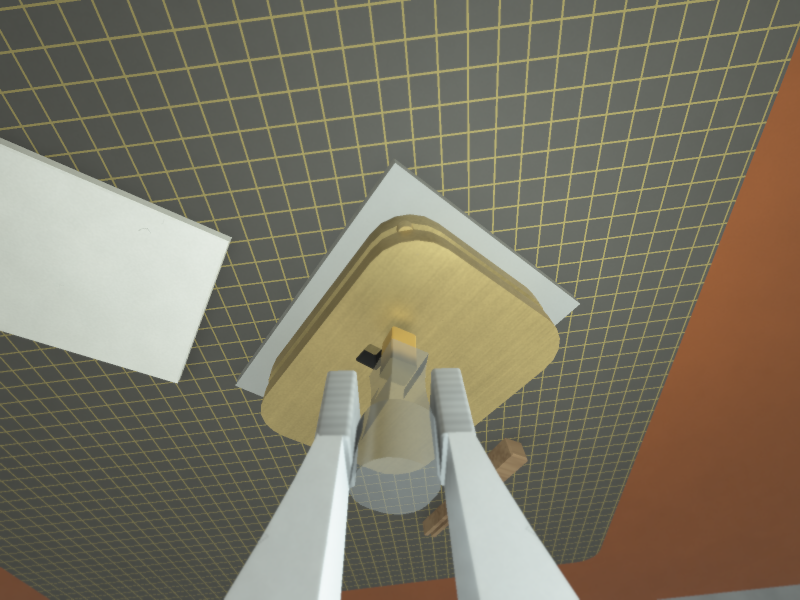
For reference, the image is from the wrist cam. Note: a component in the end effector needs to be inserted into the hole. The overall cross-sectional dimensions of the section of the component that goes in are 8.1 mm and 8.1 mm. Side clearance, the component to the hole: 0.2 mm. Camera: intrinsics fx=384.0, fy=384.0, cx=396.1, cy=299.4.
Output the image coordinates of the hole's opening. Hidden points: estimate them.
(372, 357)

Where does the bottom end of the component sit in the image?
(399, 339)

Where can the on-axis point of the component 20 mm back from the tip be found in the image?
(397, 384)

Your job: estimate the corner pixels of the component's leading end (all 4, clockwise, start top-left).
(393, 325), (415, 335), (404, 352), (382, 343)

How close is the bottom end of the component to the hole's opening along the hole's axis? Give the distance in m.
0.0024 m

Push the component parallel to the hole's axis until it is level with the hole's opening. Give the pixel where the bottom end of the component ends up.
(398, 334)

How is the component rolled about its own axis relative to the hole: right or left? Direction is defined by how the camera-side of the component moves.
left

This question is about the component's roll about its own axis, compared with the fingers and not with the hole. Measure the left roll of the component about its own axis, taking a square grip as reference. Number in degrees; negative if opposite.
-27

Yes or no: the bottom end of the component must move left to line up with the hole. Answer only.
yes

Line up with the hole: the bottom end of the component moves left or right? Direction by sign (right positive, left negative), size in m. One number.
-0.0087

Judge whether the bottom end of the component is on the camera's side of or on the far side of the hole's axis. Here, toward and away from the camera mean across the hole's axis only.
camera's side

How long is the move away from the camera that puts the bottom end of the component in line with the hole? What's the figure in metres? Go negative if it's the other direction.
0.0087

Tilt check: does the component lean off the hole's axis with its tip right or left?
right

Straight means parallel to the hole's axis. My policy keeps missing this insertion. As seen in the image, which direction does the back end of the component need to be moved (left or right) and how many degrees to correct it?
Right, 5 degrees

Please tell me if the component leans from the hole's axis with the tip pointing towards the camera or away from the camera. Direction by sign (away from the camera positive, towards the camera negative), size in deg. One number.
2

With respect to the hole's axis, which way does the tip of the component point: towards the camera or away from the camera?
away

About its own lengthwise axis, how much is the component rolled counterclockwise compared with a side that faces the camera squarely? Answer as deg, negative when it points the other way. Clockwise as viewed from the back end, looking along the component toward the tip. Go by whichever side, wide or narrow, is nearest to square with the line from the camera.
-25
